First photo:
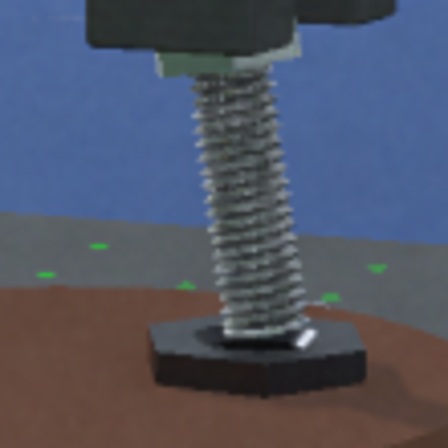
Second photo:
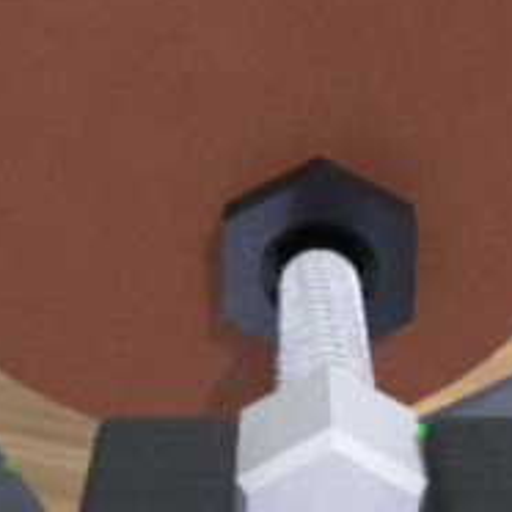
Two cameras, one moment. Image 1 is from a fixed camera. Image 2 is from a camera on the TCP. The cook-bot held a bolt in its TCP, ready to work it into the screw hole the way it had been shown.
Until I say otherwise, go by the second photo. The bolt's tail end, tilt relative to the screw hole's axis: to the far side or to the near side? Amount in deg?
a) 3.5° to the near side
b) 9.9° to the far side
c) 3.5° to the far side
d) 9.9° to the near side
d

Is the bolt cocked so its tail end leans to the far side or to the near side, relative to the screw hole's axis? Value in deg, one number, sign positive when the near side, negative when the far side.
9.9

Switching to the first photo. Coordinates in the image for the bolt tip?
(266,329)

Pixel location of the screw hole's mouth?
(255,336)

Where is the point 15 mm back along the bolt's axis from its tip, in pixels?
(243,167)

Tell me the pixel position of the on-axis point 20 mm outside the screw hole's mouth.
(259,119)

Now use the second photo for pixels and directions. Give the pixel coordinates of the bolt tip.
(319,287)

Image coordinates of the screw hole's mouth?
(319,272)

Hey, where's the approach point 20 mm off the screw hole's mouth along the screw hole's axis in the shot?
(326,440)

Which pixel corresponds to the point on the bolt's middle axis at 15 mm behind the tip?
(324,380)

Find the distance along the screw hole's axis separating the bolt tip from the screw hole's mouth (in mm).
0.8

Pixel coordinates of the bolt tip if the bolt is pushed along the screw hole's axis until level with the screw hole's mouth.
(319,282)

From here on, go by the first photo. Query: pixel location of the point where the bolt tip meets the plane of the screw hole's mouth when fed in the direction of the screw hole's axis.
(266,338)

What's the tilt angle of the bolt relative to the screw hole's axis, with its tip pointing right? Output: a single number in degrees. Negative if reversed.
9.0

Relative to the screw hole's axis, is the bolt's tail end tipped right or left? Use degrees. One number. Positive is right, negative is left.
-9.0
